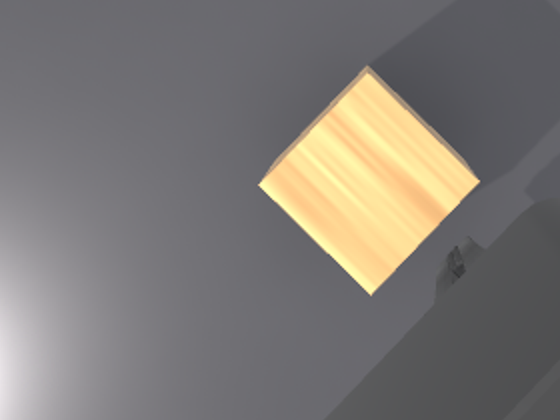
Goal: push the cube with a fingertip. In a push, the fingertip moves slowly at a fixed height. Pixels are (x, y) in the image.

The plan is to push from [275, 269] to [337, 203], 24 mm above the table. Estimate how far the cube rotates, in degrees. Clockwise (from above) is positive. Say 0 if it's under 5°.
0
